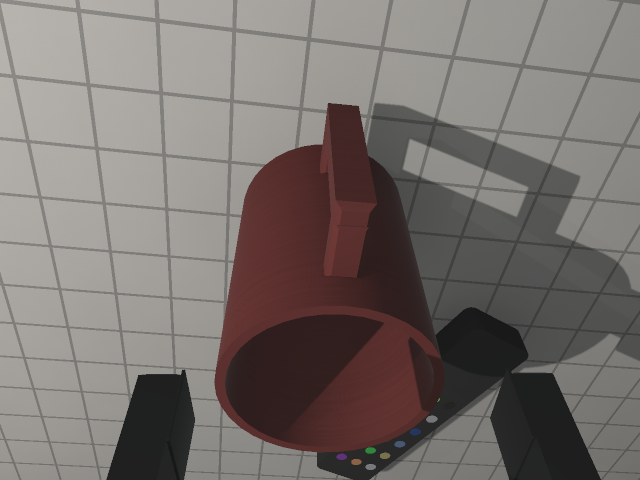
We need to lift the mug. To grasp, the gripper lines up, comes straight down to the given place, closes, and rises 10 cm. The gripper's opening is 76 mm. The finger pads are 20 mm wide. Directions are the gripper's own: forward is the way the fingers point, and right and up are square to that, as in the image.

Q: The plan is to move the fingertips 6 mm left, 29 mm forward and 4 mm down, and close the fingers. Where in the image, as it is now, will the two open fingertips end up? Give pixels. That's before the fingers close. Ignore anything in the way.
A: (187, 322) and (446, 322)

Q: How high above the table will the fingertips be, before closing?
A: 106 mm

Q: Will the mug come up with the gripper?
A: No.

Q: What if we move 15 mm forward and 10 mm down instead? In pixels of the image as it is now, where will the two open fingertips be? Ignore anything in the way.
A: (204, 371) and (475, 370)

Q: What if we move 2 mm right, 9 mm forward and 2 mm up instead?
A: (204, 361) and (497, 360)

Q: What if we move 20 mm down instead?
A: (200, 442) and (481, 440)

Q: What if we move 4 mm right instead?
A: (207, 395) and (514, 393)
